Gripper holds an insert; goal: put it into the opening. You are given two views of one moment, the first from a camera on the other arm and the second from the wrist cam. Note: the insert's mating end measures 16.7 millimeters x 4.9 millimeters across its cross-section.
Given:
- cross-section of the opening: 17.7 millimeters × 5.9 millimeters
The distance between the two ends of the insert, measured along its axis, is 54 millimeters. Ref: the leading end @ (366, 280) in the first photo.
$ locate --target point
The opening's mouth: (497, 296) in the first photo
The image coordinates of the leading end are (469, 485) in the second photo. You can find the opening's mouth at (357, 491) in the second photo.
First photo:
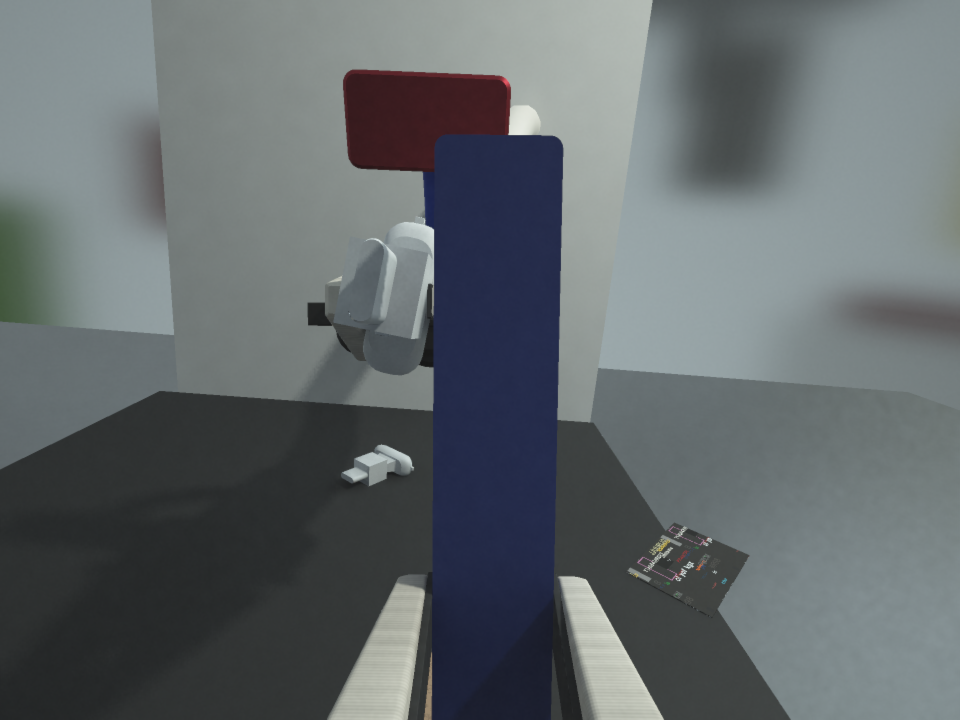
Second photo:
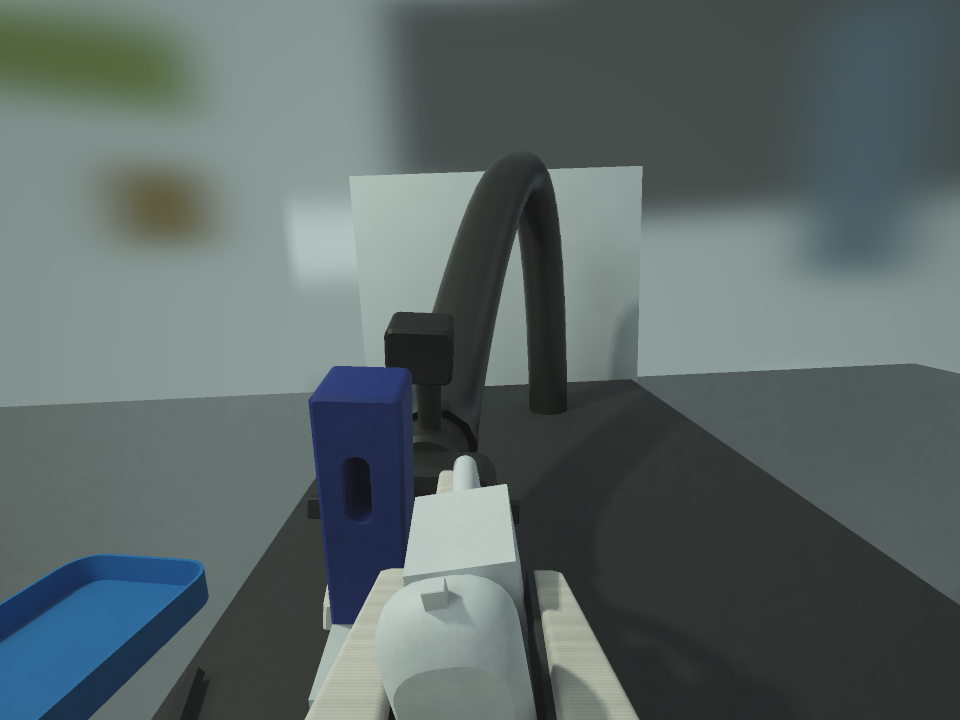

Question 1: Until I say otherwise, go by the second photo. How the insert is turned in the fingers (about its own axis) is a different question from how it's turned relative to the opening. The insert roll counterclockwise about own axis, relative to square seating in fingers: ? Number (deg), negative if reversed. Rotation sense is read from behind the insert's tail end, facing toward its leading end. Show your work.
Across its leading end, its midline runs from (459, 486) to (479, 483)
Square in the fingers, that would run from (459, 485) to (479, 485)
So it's rolled about 11° counterclockwise
=> 11
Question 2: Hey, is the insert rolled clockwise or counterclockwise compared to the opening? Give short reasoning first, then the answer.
Across its leading end, its midline runs from (459, 486) to (479, 483)
Matched to the opening, that would run from (459, 485) to (479, 485)
So it's rolled about 11° counterclockwise
=> Counterclockwise
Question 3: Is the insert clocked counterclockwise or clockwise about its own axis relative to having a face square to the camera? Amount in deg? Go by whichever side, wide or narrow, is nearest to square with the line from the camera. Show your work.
Across its leading end, its midline runs from (459, 486) to (479, 483)
Square to the camera, that would run from (459, 485) to (479, 485)
So it's rolled about 10° counterclockwise
=> Counterclockwise, 10 degrees
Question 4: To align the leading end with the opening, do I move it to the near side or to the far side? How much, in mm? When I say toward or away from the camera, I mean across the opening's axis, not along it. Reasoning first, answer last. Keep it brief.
Leading end at (469, 485), opening at (357, 491)
Gap along the axis ≈ 0.3 mm
Pushed straight in, it lands at (469, 484)
Its miss has a component of 26.5 px to the near side
Scale that way ≈ 3.68 px/mm
Offset = 26.5 / 3.68 = 7.2 mm
=> Far side, 7.2 mm
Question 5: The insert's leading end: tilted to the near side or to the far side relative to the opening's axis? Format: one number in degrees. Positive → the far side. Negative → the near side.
-1
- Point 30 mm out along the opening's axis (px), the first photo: (493, 304)
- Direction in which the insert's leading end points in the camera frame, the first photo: [0.01, 0.05, -1.00]
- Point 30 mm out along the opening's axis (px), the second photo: (316, 602)
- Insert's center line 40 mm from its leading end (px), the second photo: (469, 652)
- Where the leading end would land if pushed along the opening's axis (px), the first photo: (365, 280)
